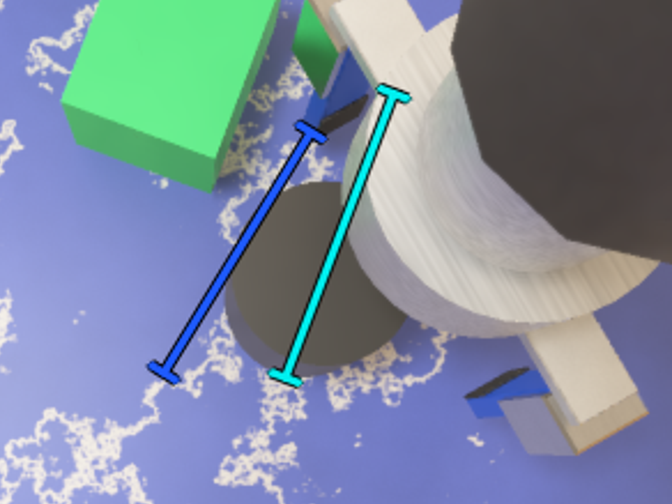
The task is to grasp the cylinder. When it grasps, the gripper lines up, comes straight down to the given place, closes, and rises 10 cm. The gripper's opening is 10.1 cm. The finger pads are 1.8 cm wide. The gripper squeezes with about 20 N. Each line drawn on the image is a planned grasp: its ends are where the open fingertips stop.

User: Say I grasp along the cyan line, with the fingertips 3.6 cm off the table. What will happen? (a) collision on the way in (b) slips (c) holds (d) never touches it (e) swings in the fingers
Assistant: c
